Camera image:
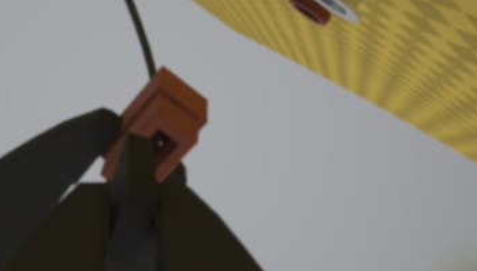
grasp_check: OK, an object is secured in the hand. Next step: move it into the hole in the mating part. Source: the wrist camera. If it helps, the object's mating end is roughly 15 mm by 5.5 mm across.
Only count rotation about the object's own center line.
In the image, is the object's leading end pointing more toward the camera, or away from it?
Away

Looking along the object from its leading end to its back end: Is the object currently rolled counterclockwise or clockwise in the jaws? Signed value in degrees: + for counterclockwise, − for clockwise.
17
